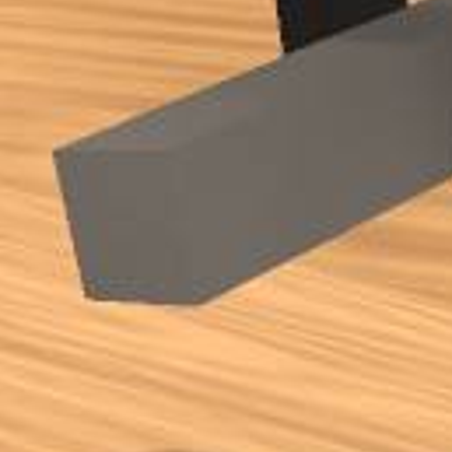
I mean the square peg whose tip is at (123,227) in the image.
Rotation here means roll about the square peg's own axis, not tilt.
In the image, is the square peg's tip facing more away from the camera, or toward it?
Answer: Toward
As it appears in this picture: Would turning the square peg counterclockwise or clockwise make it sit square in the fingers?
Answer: Clockwise
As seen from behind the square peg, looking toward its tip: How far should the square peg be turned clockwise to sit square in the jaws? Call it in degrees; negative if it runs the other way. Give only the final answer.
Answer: -14
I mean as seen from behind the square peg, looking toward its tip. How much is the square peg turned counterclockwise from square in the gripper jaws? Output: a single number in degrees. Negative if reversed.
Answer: -14
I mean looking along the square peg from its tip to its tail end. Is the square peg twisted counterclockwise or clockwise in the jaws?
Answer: Counterclockwise
